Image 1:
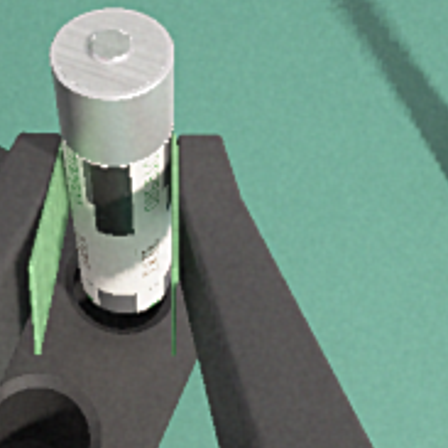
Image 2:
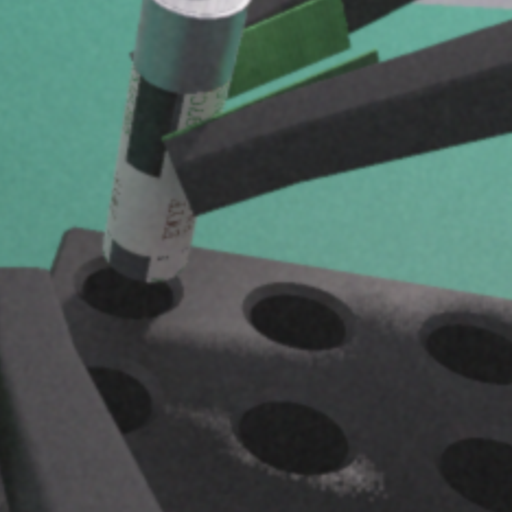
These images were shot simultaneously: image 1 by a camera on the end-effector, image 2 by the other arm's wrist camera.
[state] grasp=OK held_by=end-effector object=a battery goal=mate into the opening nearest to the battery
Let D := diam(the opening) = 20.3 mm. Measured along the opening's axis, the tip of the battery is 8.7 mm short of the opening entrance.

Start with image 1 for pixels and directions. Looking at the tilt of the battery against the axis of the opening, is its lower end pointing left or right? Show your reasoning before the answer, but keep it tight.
Lower end at [126, 273]
50 mm back along its center line: [116, 115]
If it were straight, that would be at [176, 127]
The difference has a component of 60.4 px left
At about 6.26 px/mm, that's 60.4 / 6.26 = 9.6 mm
Its top leans asin(9.6 / 50) = 11° that way, so its lower end points right
So: right
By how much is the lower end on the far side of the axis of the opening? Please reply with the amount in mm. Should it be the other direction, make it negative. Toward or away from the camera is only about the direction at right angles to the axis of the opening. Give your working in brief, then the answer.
Image 1: lower end at [126, 273], opening at [121, 281]
Image 2: lower end at [145, 252], opening at [128, 285]
Let g be the gap along the axis, d the offset away from image 1's camera, and s the offset to the right in image 1
s ≈ 0.5 mm
In image 1 it looks 1.9 mm out along the axis: 0.47 g + 0.88 d = 1.9
In image 2 it looks 7.5 mm out along the axis: 0.82 g - 0.05 d + 0.57 s = 7.5
Solving: g = 8.6 mm, d = -2.5 mm
So: -2.5
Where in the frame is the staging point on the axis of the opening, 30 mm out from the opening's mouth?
[146, 207]
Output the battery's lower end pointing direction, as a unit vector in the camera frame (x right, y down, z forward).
[-0.02, 0.61, 0.79]
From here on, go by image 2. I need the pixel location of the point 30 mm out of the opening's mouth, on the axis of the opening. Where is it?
[144, 165]
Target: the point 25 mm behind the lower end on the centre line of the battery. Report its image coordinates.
[162, 163]
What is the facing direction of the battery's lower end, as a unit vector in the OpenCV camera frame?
[-0.05, 0.69, 0.72]
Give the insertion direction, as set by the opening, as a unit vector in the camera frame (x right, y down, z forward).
[-0.04, 0.82, 0.58]
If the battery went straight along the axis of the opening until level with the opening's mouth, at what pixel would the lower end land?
[140, 285]
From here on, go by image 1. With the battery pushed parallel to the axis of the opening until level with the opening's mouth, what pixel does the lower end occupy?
[119, 292]
